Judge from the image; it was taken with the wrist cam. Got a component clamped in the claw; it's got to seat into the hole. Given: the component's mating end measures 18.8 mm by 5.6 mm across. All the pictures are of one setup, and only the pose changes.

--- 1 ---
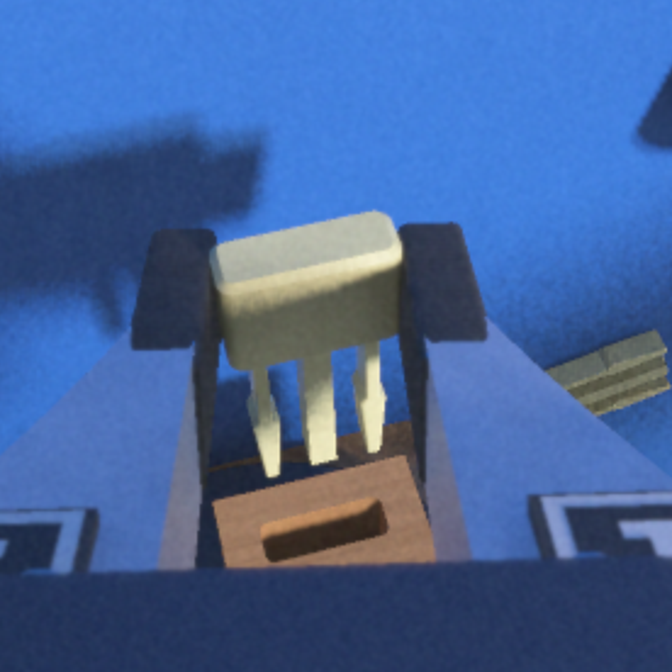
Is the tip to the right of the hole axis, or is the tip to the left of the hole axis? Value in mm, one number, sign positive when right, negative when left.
0
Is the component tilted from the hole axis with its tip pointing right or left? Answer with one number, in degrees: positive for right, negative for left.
-0.1
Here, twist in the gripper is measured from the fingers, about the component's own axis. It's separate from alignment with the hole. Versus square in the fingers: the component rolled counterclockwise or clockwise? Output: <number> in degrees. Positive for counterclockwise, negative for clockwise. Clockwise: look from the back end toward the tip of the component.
12.8
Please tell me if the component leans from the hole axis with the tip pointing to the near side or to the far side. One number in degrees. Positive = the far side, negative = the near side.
0.0
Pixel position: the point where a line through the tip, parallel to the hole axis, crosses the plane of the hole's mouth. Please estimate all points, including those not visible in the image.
(325, 532)

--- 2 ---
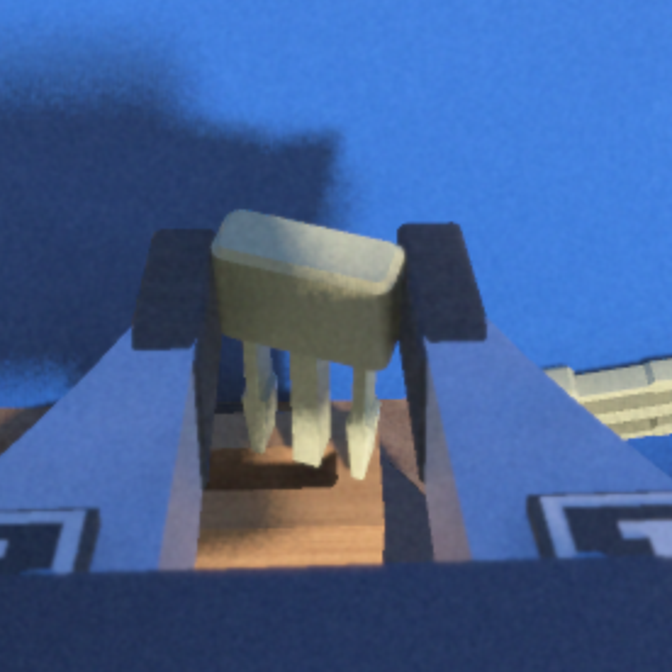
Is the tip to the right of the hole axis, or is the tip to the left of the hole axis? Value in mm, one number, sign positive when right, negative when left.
7
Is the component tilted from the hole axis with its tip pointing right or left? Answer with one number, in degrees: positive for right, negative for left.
0.4
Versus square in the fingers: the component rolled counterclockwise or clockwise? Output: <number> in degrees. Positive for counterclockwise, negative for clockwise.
-18.8
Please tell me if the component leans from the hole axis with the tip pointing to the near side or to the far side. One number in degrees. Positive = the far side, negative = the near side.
0.7
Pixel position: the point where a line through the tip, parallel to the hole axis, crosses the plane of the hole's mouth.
(312, 454)

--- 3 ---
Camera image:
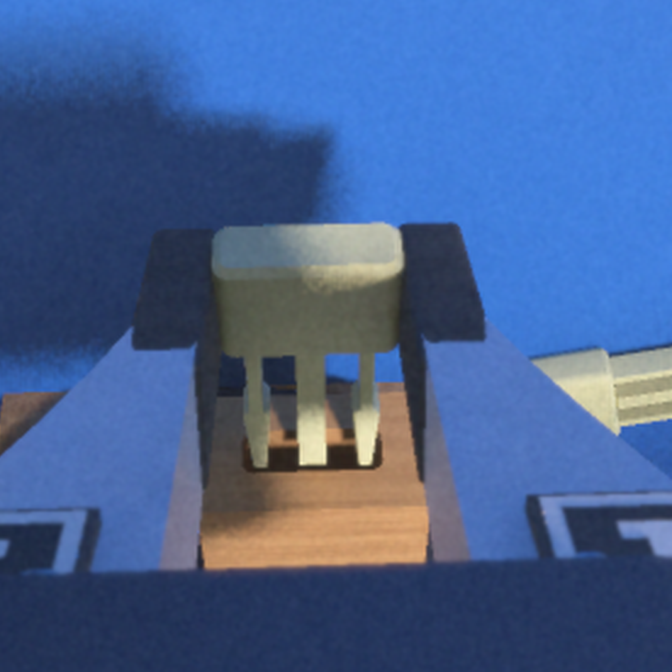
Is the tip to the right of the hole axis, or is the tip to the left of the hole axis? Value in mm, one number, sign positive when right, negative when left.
0
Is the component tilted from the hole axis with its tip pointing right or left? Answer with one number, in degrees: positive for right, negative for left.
0.0
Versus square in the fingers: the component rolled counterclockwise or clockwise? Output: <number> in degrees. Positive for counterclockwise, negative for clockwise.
0.0
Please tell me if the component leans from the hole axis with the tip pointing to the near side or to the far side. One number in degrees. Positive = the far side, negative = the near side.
0.0
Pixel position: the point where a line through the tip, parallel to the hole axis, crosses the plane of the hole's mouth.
(312, 450)

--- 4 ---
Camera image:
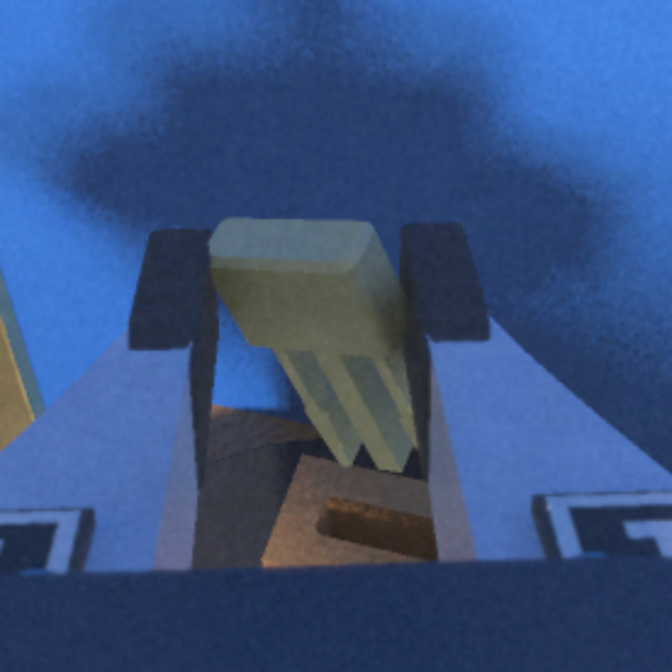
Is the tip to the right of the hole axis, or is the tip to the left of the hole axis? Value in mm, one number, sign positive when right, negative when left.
3
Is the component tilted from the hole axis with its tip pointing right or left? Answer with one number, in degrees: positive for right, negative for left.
16.0
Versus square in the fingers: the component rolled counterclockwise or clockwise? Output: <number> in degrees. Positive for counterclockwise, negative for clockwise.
-26.0
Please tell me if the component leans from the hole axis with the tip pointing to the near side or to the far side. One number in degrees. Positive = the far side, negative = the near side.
-5.4
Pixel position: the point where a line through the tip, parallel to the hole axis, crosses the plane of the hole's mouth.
(403, 533)

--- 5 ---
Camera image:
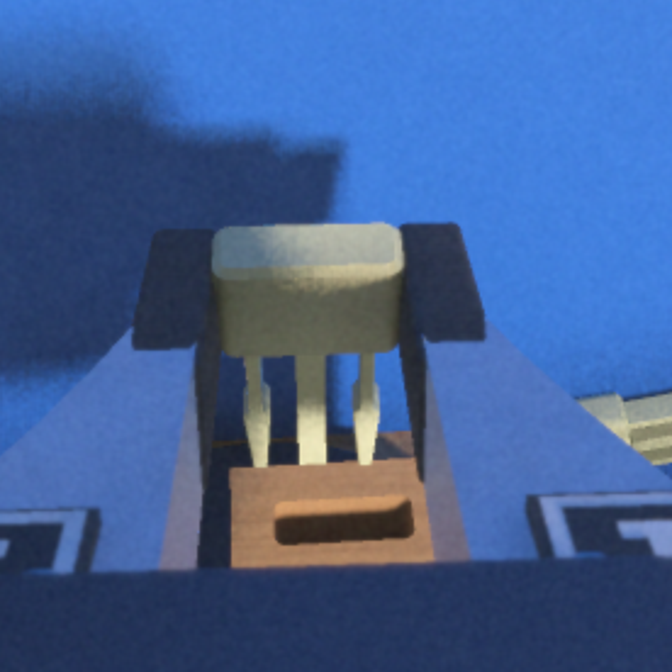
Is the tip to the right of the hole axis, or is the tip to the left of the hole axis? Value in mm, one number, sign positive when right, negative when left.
-4
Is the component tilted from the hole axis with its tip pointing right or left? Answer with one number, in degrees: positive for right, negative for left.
0.0
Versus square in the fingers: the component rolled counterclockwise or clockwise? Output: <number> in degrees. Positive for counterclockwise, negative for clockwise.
0.0
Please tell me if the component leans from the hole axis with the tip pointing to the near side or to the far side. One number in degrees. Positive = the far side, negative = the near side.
0.0
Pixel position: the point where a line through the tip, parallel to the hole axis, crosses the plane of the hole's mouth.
(313, 476)

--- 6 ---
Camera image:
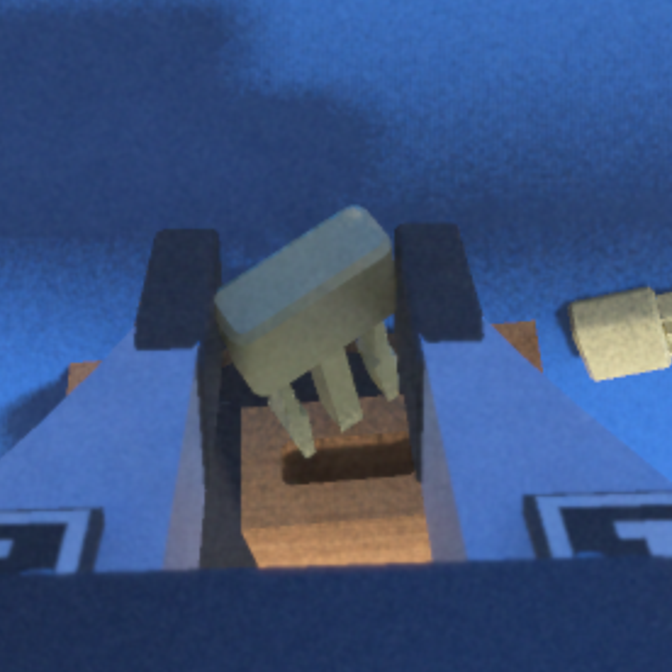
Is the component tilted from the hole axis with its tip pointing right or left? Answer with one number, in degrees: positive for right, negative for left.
1.3
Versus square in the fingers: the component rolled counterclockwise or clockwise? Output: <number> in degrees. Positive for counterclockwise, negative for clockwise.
31.8
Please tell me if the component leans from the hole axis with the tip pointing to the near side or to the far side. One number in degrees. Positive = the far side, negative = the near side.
2.5
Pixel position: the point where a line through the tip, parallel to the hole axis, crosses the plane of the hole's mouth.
(346, 428)
